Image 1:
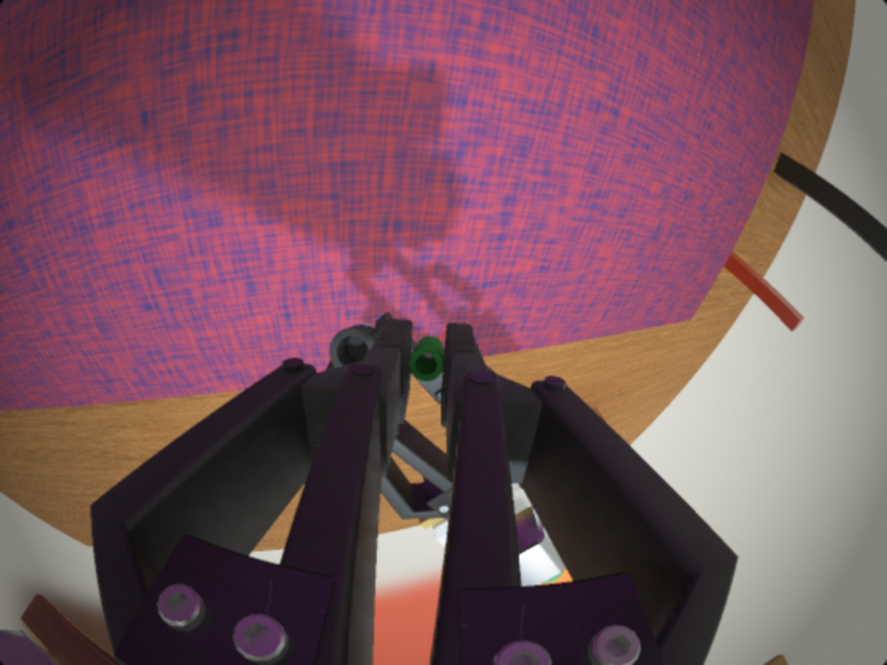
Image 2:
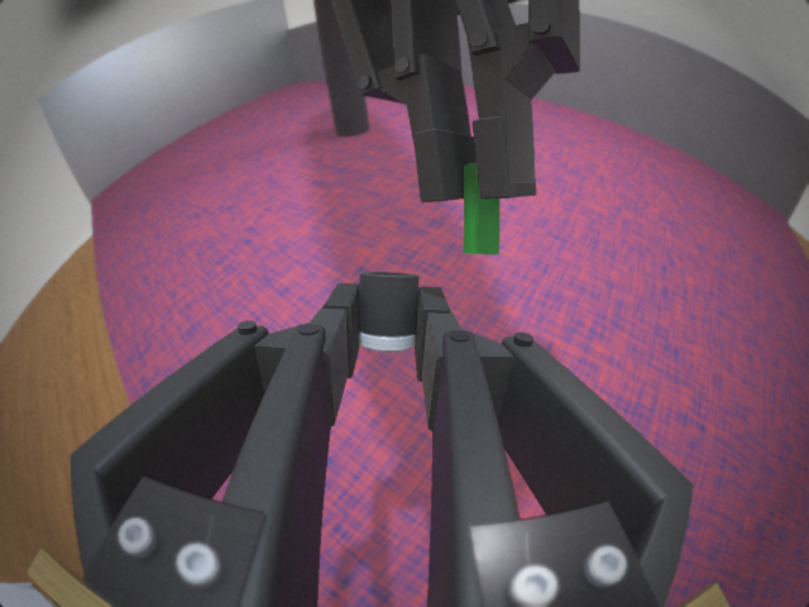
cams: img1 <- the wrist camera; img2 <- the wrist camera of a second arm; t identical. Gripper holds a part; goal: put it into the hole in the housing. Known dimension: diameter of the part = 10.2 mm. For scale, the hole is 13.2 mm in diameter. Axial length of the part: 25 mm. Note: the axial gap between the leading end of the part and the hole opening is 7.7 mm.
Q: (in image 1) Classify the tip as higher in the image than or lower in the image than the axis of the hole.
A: Higher
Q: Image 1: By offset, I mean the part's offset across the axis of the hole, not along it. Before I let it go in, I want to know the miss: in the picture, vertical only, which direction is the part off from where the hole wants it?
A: Up
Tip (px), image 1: (429, 349)
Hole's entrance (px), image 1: (352, 352)
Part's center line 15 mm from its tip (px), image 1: (427, 357)
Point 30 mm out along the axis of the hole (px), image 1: (329, 367)
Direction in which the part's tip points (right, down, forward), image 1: [0.00, -0.12, 0.99]
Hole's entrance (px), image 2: (389, 273)
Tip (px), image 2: (481, 254)
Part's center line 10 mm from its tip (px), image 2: (481, 218)
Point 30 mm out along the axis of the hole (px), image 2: (393, 183)
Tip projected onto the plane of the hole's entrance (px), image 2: (479, 281)
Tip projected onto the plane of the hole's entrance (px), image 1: (430, 346)
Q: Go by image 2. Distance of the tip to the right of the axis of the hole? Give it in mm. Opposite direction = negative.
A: 27
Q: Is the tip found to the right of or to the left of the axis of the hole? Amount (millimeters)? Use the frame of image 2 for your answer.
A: 27 mm right
